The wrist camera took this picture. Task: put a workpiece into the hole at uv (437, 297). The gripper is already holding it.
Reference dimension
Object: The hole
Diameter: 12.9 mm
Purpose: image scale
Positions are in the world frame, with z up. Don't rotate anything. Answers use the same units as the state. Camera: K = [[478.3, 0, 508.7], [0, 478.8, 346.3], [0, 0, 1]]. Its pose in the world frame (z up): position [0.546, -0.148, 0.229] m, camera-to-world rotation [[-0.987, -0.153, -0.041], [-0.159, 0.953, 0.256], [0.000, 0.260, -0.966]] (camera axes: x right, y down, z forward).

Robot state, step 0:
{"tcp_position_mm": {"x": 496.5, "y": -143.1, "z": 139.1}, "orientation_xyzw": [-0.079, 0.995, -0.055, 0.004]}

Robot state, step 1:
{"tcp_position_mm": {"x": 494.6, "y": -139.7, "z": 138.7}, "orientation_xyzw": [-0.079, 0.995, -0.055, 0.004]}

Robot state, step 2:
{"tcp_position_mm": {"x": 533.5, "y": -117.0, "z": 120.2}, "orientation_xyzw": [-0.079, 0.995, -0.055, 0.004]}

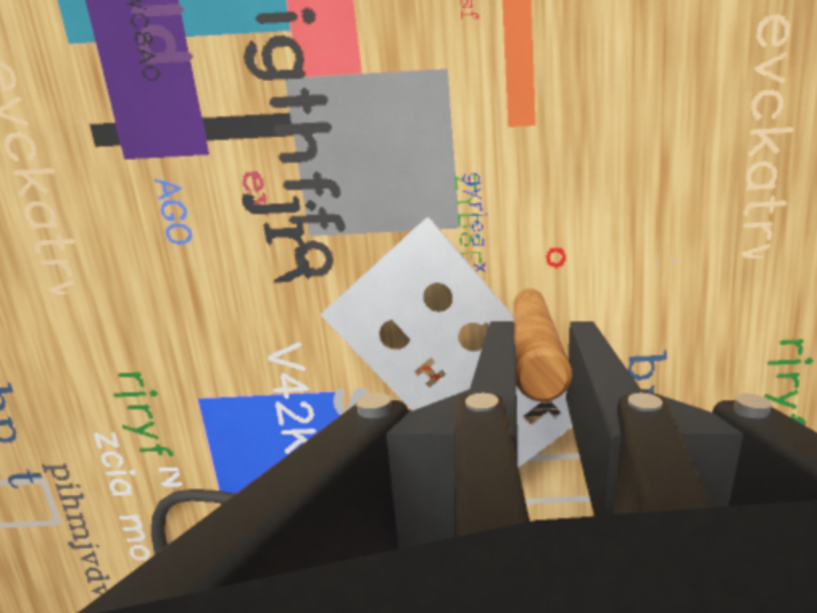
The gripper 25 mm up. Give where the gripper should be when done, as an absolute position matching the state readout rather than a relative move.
{"x": 533.5, "y": -117.0, "z": 145.2}

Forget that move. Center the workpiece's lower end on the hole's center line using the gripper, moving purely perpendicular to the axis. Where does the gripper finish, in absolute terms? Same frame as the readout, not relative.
{"x": 571.2, "y": -111.4, "z": 120.2}

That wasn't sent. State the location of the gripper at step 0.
{"x": 496.5, "y": -143.1, "z": 139.1}
